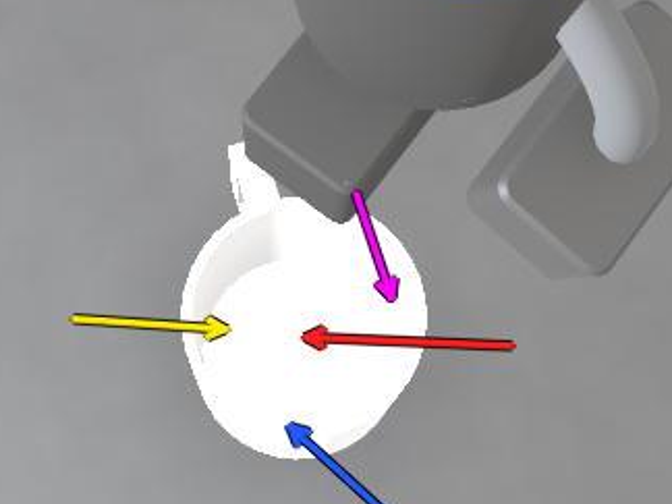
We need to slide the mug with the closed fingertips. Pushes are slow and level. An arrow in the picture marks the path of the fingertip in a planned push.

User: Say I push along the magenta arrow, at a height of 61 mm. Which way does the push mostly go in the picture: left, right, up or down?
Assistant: down

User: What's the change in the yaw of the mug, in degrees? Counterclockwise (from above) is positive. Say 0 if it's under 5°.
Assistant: -33
